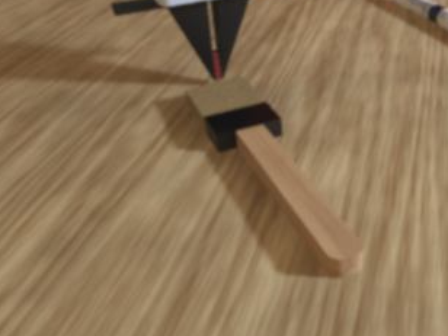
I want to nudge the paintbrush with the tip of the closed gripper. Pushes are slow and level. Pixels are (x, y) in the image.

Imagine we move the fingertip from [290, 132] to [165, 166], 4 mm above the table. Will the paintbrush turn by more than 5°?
Yes.
